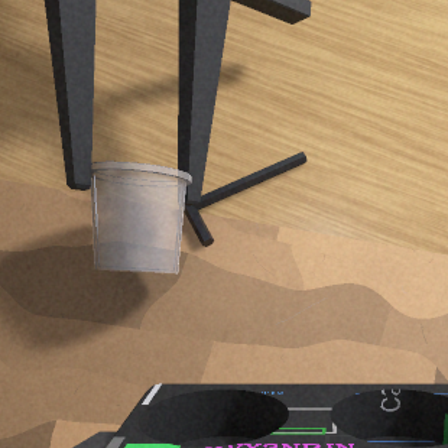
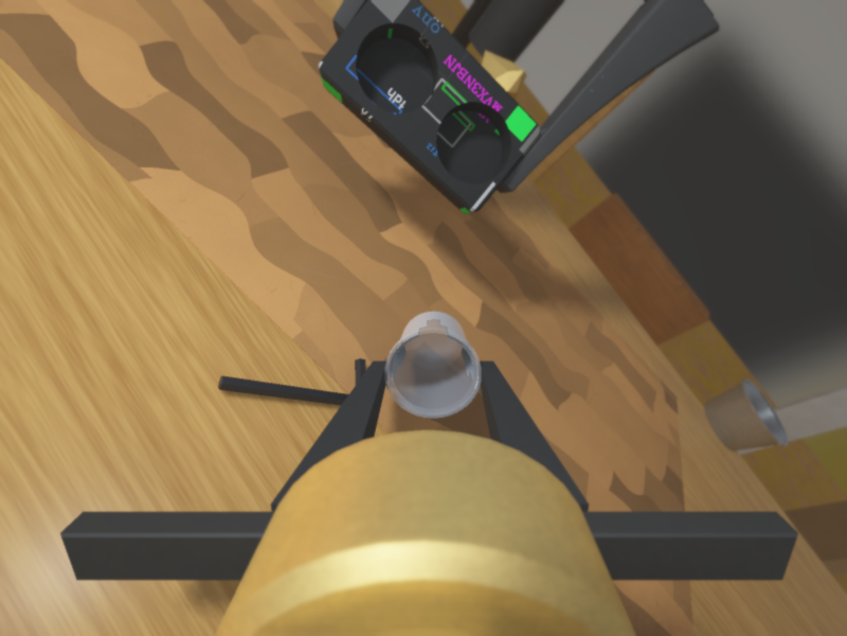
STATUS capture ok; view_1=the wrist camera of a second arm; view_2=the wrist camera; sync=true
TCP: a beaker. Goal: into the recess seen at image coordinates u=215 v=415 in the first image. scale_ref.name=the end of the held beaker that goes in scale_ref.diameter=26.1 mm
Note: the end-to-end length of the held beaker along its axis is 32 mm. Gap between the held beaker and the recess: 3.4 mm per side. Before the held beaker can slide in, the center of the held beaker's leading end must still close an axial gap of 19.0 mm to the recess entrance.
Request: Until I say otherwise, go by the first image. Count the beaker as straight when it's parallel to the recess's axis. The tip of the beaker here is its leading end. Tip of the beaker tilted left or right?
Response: Left
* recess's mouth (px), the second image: (474, 143)
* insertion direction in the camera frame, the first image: [0.00, 0.95, 0.31]
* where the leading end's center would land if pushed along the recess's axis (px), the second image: (427, 331)
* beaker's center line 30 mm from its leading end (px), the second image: (433, 373)
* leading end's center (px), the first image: (137, 271)
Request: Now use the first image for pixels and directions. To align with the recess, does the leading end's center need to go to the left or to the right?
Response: right
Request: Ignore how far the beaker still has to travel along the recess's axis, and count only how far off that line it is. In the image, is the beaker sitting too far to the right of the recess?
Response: No
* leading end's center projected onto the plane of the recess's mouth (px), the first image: (141, 328)
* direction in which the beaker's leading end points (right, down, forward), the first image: [-0.05, 0.99, 0.11]
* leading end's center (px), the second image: (433, 341)
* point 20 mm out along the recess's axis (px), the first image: (210, 327)
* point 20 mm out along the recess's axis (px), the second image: (487, 132)
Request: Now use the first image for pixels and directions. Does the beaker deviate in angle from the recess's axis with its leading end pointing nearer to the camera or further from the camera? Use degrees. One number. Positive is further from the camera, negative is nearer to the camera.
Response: -11
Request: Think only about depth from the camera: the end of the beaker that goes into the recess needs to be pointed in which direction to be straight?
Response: Away from the camera
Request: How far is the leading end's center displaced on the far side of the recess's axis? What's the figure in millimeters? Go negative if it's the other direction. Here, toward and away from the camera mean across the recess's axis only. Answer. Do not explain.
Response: 81.9
